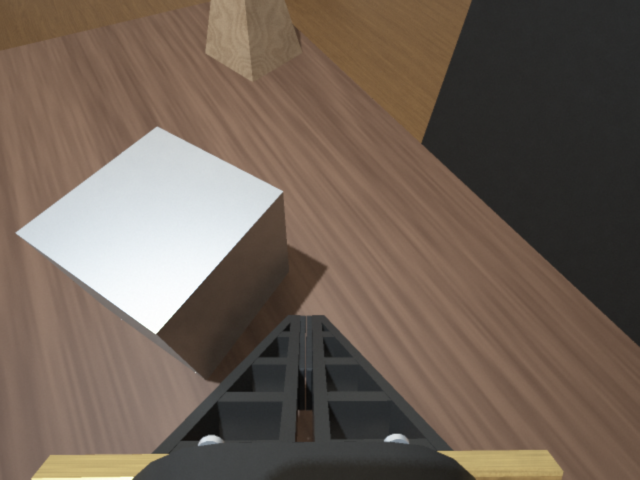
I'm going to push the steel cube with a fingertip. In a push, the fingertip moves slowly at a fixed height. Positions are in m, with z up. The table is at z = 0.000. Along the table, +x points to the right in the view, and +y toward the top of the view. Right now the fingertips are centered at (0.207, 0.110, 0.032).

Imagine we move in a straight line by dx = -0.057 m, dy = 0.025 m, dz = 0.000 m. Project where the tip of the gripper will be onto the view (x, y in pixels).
(166, 270)

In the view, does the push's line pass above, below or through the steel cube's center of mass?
Below it

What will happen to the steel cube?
It slides, and turns clockwise by about 20° (seen from above).

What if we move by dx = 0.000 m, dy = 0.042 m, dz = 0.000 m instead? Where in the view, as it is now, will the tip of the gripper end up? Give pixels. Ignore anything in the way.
(308, 238)

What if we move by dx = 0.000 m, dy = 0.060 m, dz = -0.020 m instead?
(308, 229)

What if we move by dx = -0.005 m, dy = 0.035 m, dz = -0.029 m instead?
(297, 282)
